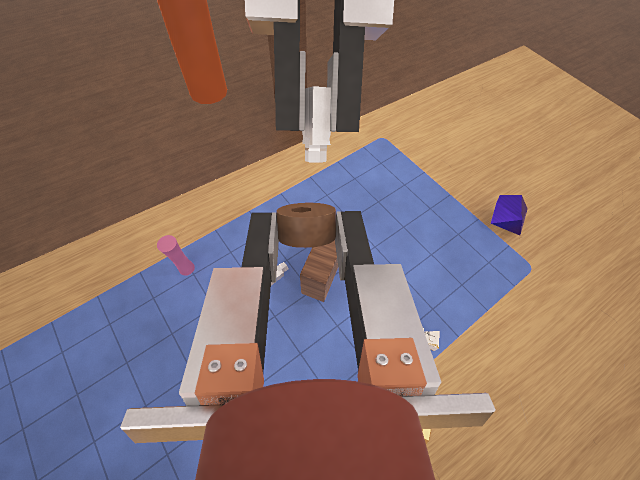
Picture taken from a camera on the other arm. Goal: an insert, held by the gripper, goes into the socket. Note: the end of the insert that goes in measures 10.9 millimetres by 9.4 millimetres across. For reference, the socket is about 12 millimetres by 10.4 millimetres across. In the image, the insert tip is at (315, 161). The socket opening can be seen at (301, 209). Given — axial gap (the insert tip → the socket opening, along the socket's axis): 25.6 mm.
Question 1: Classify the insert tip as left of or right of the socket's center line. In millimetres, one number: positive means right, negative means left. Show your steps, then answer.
Leading end at (315, 161), socket at (301, 209)
Gap along the axis ≈ 25.6 mm
Pushed straight in, it lands at (316, 211)
Its miss has a component of 15.2 px right
Scale that way ≈ 1.89 px/mm
Offset = 15.2 / 1.89 = 8.0 mm
=> 8.0
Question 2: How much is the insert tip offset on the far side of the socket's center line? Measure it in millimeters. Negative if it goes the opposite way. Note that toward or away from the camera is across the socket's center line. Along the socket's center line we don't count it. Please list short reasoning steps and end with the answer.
Leading end at (315, 161), socket at (301, 209)
Gap along the axis ≈ 25.6 mm
Pushed straight in, it lands at (316, 211)
Its miss has a component of 2.2 px closer to the camera
Scale that way ≈ 0.47 px/mm
Offset = 2.2 / 0.47 = 4.7 mm
=> -4.7
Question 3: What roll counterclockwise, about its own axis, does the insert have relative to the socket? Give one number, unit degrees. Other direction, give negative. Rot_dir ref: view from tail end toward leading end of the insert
17
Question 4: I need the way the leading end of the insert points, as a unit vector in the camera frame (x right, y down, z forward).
[-0.02, 0.94, 0.33]
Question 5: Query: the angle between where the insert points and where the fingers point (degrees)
0°
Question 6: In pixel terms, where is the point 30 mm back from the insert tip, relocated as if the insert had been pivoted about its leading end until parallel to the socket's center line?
(314, 95)
